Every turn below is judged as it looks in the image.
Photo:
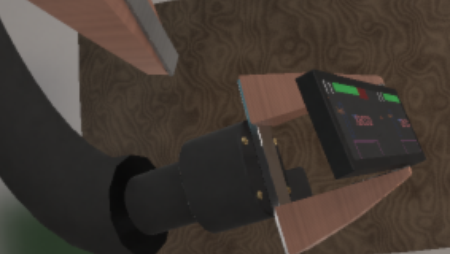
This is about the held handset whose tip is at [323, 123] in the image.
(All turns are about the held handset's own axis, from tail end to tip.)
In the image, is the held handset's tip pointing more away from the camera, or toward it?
Toward
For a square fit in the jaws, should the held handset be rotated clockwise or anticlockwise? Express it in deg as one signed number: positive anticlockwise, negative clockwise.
-7
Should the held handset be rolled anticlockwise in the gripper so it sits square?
No
